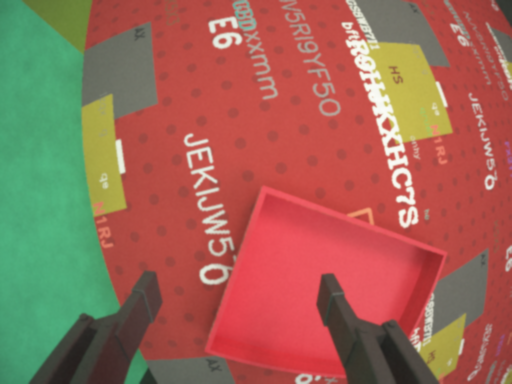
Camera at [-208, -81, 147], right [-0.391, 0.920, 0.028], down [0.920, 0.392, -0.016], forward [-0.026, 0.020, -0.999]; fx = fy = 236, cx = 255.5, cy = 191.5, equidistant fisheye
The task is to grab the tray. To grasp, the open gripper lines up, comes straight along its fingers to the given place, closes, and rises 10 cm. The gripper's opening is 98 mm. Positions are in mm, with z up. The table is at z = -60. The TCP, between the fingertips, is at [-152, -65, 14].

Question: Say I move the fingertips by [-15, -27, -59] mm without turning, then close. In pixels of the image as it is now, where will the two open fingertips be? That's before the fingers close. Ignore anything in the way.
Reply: [161, 233] and [276, 235]

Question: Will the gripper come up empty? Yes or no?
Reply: No

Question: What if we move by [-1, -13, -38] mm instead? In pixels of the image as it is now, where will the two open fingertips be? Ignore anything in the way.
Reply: [163, 261] and [290, 264]

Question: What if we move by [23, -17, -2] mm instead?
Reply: [130, 302] and [277, 311]

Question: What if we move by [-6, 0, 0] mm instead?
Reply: [162, 280] and [322, 282]

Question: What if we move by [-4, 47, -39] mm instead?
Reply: [234, 289] and [355, 283]

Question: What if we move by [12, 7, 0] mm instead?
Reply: [164, 307] and [318, 309]

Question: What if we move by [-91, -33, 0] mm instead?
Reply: [166, 130] and [328, 132]

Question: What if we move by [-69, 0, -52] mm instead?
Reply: [212, 187] and [333, 188]

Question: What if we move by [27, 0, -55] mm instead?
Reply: [173, 290] and [286, 292]
